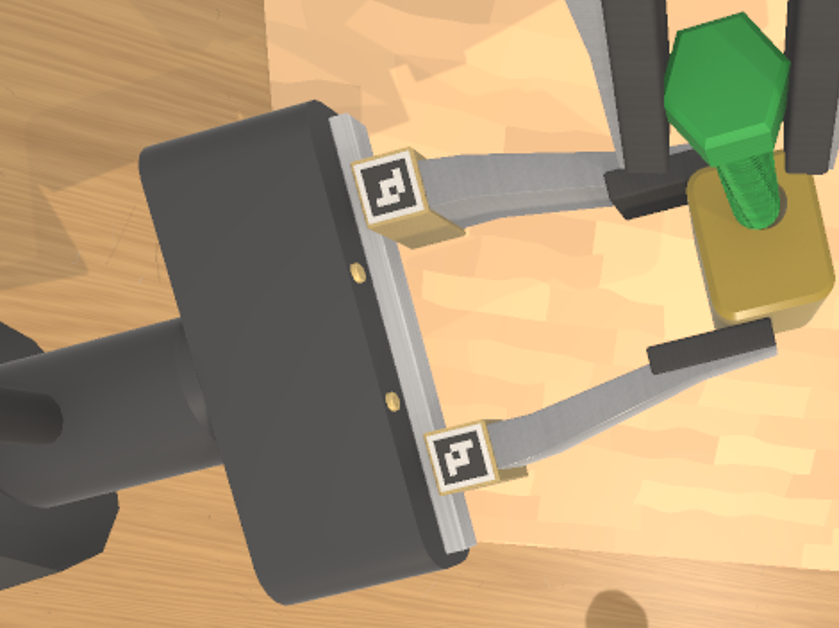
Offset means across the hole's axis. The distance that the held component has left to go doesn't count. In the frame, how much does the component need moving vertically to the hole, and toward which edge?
0.9 mm, toward the top edge
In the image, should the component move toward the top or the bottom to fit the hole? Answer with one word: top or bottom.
top
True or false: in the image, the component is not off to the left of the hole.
False
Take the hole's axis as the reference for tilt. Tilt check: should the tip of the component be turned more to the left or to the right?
left
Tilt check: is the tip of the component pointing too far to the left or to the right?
right
